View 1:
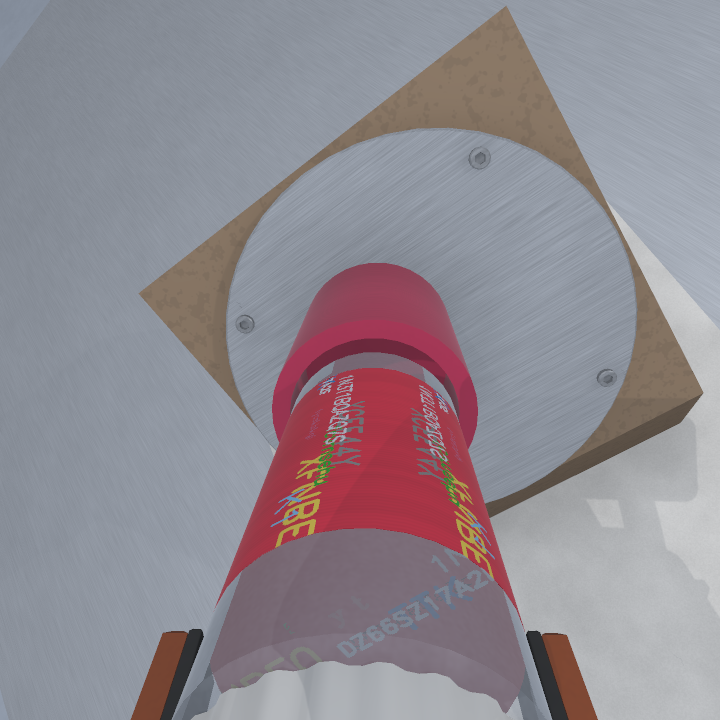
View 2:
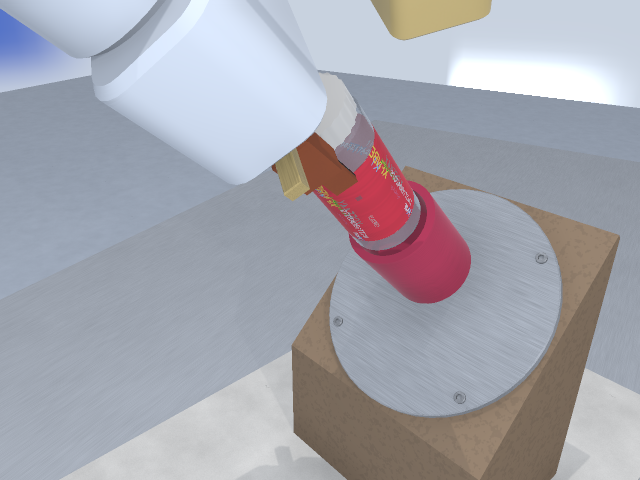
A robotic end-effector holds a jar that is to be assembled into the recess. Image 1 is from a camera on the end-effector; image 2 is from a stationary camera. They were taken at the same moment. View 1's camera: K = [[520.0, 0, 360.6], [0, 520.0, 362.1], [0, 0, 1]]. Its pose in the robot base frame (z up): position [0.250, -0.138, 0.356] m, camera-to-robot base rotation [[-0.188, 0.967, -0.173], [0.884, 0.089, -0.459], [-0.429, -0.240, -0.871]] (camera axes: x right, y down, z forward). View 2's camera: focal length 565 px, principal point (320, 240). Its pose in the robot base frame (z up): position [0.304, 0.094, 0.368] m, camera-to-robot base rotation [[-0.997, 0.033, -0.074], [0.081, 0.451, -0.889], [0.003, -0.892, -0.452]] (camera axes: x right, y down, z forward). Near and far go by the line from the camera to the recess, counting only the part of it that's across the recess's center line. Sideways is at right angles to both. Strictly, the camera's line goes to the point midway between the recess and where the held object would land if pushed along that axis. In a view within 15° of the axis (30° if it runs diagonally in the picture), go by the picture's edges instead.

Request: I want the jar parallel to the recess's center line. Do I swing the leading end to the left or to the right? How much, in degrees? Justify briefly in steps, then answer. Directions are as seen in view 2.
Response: Leading end at (386, 218)
50 mm back along its center line: (349, 169)
If it were straight, that would be at (344, 172)
The difference has a component of 6.4 px to the right
At about 1.99 px/mm, that's 6.4 / 1.99 = 3.2 mm
Its back end leans asin(3.2 / 50) = 4° that way, so its leading end points to the left
Answer: 4° right
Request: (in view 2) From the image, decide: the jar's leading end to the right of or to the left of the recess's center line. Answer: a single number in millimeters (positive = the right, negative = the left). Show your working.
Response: Leading end at (386, 218), recess at (390, 220)
Gap along the axis ≈ 3.5 mm
Pushed straight in, it lands at (388, 221)
Its miss has a component of 1.9 px to the left
Scale that way ≈ 1.75 px/mm
Offset = 1.9 / 1.75 = 1.1 mm
Answer: -1.1
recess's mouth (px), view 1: (374, 417)
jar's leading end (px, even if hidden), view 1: (373, 427)
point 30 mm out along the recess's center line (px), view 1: (371, 487)
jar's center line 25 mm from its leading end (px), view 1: (372, 480)
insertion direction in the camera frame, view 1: [0.04, -0.40, 0.92]
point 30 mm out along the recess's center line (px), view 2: (366, 194)
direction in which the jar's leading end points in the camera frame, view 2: [0.45, 0.47, 0.76]
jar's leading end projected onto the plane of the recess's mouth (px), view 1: (374, 421)
